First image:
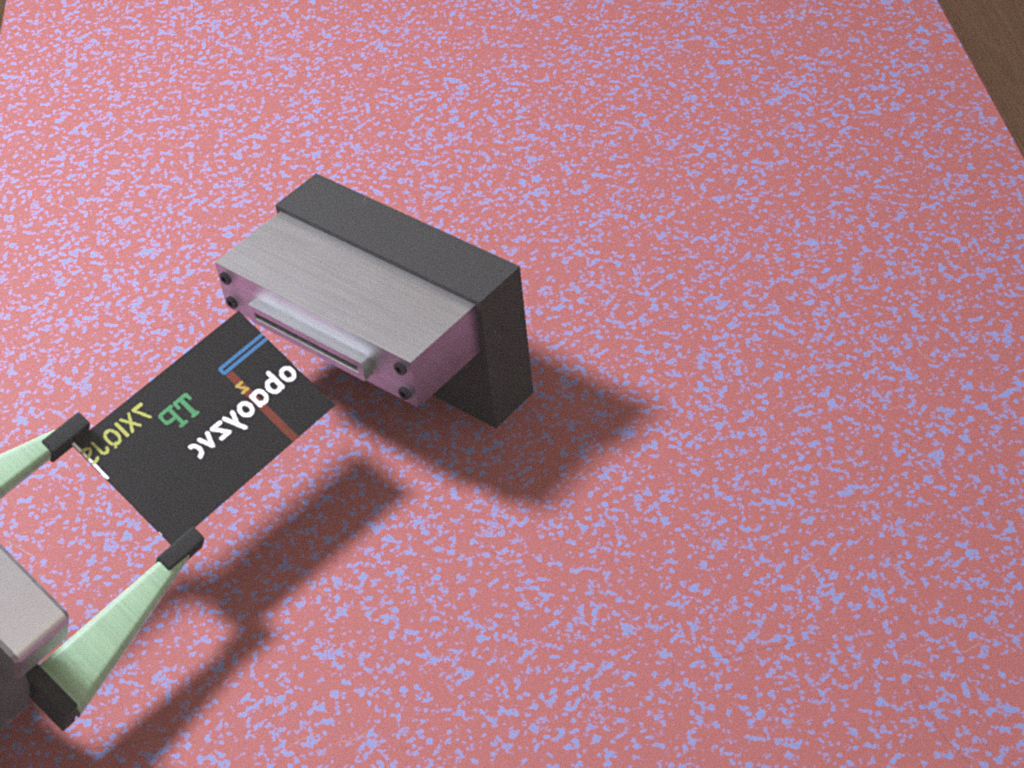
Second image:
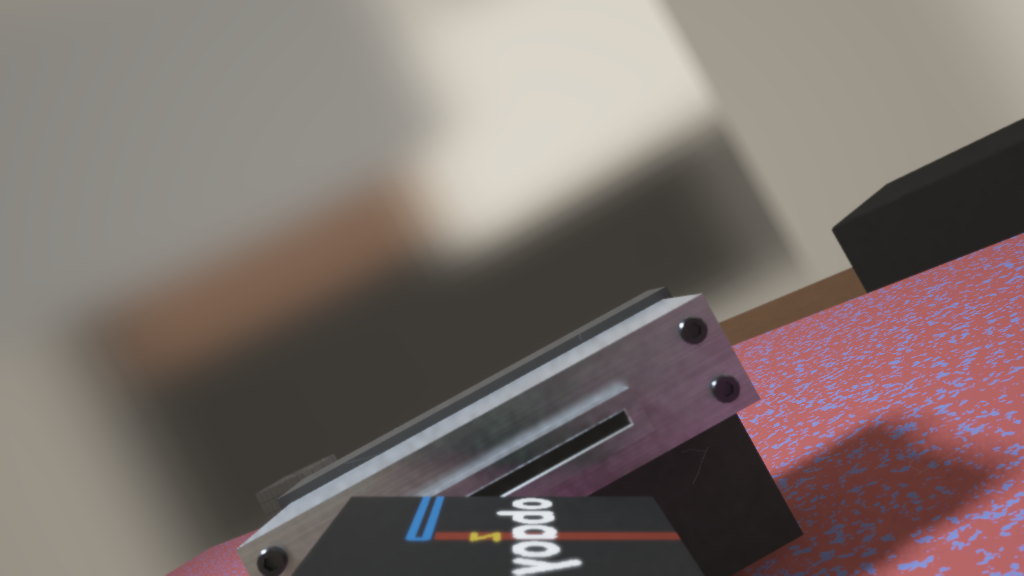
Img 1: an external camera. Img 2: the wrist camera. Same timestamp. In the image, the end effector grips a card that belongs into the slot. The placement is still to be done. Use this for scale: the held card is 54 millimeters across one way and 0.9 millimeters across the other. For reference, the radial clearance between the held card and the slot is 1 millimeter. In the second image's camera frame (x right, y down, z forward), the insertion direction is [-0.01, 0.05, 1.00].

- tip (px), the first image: (286, 357)
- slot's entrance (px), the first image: (305, 342)
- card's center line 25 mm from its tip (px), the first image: (240, 396)
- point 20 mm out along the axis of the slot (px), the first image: (270, 371)
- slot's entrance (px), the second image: (501, 487)
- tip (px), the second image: (502, 498)
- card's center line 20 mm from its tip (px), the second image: (500, 534)
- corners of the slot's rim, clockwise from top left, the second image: (369, 551), (624, 410), (631, 423), (377, 565)
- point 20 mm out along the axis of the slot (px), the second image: (501, 512)
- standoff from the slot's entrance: 10.8 mm
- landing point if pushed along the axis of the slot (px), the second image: (502, 485)
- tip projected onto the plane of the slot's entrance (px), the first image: (305, 342)

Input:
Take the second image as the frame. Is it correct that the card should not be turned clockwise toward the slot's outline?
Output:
Yes

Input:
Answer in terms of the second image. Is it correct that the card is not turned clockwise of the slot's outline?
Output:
No

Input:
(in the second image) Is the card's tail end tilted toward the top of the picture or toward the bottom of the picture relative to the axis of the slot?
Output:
down
